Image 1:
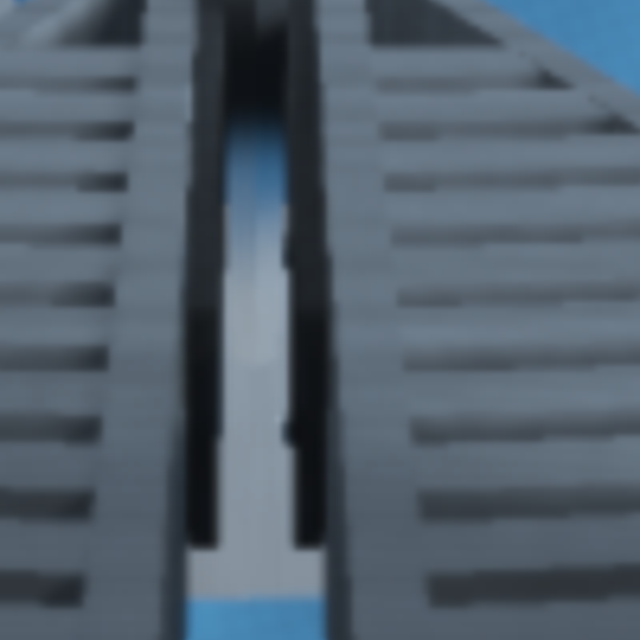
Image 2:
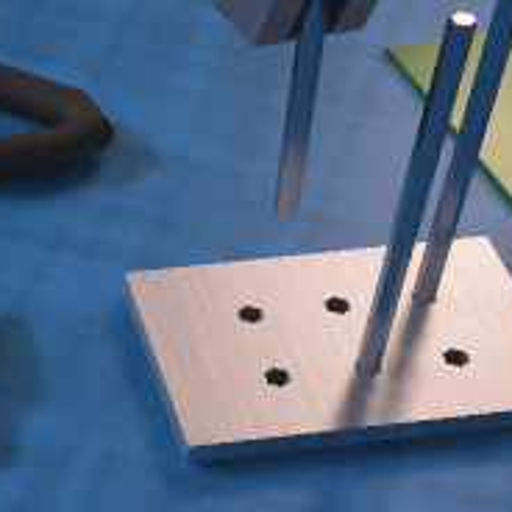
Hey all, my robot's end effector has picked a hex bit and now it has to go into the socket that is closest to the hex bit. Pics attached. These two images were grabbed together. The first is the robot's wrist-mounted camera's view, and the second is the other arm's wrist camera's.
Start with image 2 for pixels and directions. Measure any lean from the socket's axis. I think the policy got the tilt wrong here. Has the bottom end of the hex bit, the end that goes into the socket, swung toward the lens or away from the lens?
away
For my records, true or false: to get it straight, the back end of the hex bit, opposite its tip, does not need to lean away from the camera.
False
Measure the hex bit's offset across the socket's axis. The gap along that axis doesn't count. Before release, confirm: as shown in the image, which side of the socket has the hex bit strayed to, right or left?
Right
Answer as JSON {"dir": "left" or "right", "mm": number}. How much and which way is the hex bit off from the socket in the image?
{"dir": "right", "mm": 1.9}
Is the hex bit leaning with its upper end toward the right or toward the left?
Its upper end is leaning toward the left.
